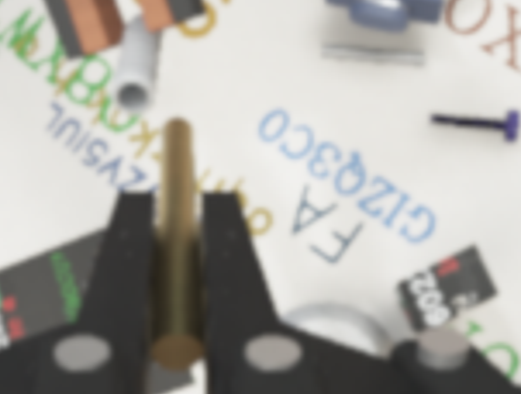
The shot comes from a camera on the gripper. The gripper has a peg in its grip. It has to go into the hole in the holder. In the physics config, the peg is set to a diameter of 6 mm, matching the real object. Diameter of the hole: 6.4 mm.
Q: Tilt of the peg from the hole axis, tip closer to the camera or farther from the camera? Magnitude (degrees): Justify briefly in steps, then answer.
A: Tip at [177, 131]
50 mm back along its center line: [177, 320]
If it were straight, that would be at [163, 335]
The difference has a component of 15.9 px closer to the camera
At about 5.72 px/mm, that's 15.9 / 5.72 = 2.8 mm
Its back end leans asin(2.8 / 50) = 3° that way, so its tip points farther from the camera
So: 3 deg farther

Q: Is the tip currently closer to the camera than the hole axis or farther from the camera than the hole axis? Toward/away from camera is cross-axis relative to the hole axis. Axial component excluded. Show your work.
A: Tip at [177, 131], hole at [132, 97]
Gap along the axis ≈ 15.3 mm
Pushed straight in, it lands at [180, 91]
Its miss has a component of 11.8 px closer to the camera
Scale that way ≈ 4.58 px/mm
Offset = 11.8 / 4.58 = 2.6 mm
So: closer

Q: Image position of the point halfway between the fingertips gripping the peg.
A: [177, 241]
